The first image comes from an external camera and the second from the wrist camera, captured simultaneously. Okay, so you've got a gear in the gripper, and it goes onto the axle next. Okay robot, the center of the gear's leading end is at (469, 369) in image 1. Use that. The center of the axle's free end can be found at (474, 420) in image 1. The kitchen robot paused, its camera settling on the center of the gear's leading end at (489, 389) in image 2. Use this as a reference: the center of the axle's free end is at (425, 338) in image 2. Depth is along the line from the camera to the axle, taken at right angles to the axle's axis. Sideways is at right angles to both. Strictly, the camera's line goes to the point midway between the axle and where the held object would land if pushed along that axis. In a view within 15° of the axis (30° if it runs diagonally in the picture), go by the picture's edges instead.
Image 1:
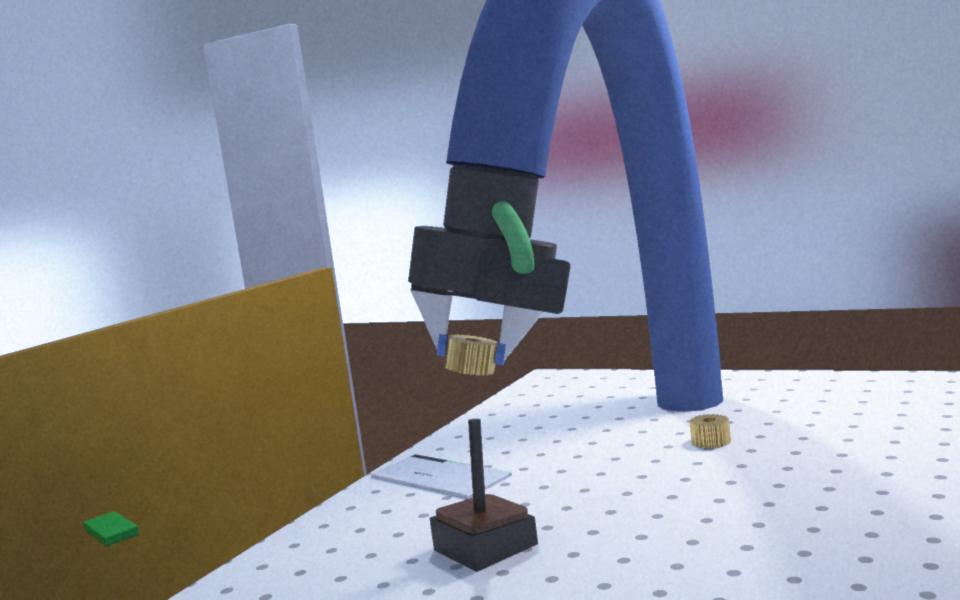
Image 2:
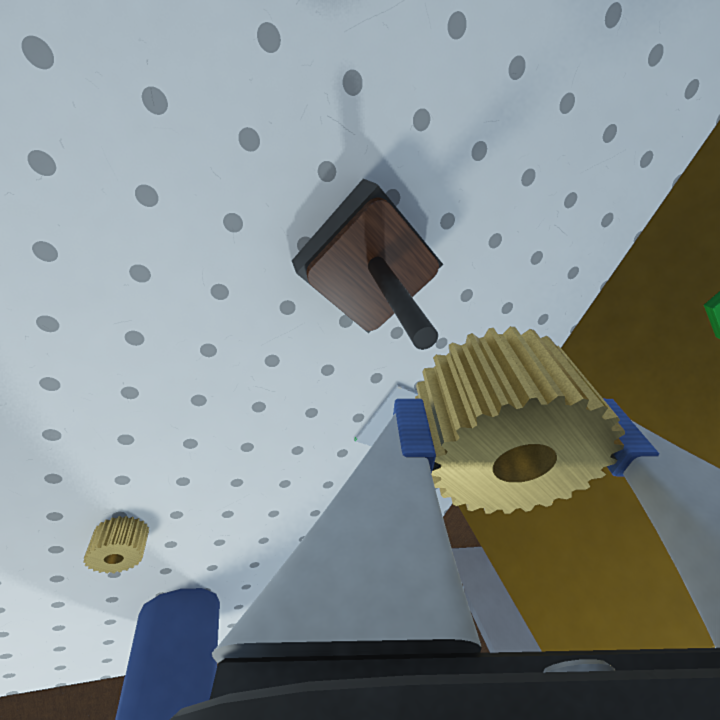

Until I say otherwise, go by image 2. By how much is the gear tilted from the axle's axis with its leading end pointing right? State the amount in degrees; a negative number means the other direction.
+9

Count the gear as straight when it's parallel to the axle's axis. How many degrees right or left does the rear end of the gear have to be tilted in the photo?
9° right.

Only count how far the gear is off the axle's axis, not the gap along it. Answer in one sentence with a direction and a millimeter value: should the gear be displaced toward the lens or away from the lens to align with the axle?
It should be displaced 8.3 mm away from the lens.

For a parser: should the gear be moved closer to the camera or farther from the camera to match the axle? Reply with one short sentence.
It should be moved farther from the camera.
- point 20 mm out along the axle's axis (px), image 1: (472, 392)
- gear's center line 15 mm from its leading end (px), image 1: (471, 348)
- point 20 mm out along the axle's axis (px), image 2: (449, 374)
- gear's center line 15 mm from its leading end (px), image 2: (512, 438)
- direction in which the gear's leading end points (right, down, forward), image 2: [-0.02, -0.60, 0.80]
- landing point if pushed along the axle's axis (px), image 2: (429, 312)
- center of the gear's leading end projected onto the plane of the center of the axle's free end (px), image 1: (472, 423)

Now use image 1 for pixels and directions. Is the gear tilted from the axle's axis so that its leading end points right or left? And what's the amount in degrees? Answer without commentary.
left, 11 deg

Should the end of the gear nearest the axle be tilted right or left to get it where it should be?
right
